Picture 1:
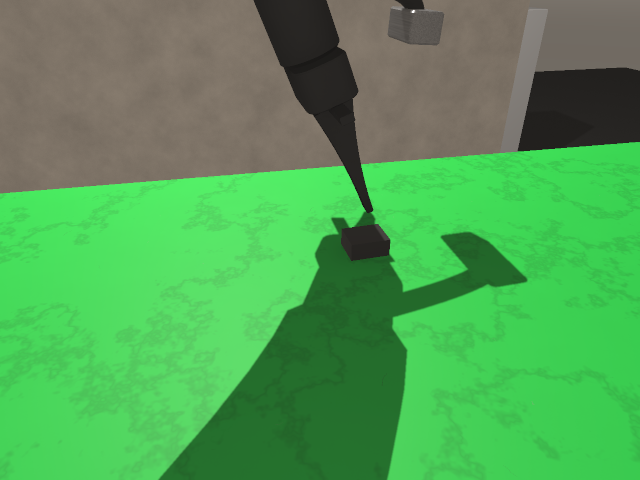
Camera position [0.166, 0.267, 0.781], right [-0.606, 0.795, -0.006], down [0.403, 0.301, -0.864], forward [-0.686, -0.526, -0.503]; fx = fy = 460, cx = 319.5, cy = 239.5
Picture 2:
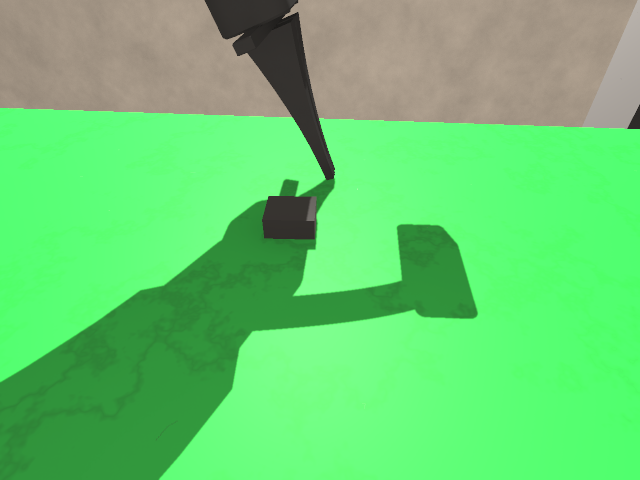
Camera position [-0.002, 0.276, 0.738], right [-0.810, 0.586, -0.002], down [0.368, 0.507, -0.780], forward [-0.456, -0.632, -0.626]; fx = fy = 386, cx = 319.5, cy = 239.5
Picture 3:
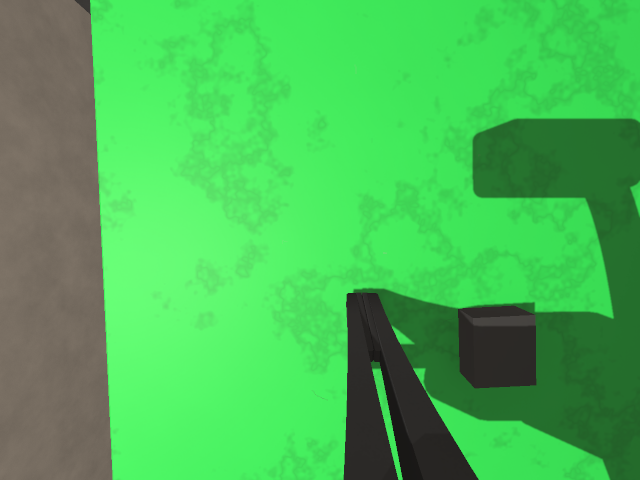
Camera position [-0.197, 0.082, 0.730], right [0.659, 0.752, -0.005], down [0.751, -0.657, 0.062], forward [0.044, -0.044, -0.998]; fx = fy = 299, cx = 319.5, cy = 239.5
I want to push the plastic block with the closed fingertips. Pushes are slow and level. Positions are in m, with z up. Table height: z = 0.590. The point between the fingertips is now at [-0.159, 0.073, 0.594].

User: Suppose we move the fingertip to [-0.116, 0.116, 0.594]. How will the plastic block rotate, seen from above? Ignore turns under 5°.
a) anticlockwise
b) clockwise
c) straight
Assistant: b
